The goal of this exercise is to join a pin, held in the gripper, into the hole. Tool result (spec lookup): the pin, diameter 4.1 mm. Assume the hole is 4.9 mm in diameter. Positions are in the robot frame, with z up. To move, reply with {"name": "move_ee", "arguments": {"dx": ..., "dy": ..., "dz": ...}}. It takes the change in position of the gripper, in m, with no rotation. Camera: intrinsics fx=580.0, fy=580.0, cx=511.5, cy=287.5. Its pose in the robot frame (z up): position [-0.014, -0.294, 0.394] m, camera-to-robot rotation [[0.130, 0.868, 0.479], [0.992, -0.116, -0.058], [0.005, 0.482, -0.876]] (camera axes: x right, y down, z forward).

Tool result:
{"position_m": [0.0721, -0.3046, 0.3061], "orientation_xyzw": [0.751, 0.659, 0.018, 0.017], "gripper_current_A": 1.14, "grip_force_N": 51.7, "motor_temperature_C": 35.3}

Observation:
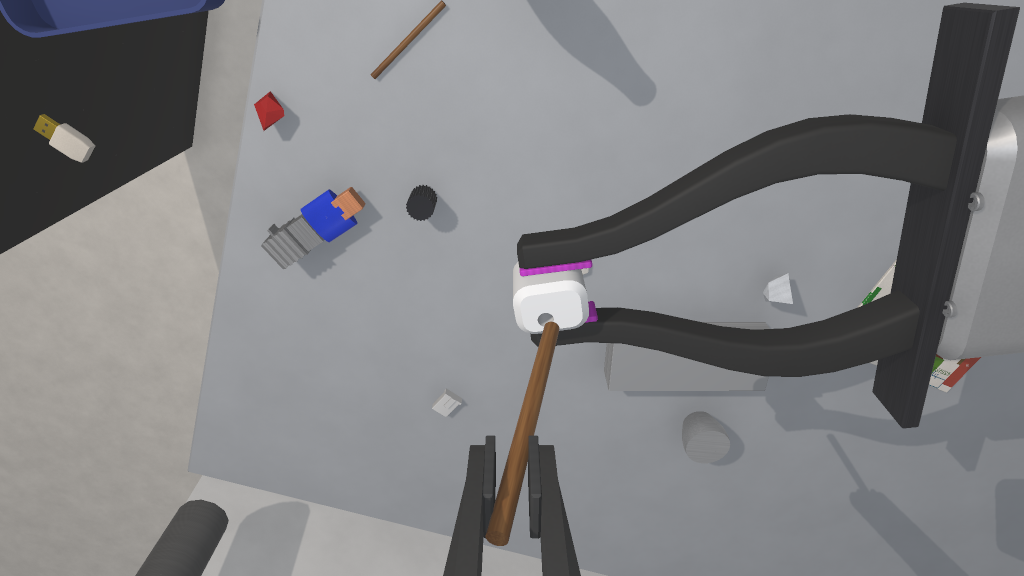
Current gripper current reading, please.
1.14 A
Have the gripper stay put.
{"name": "move_ee", "arguments": {"dx": 0.0000, "dy": 0.0000, "dz": 0.0000}}
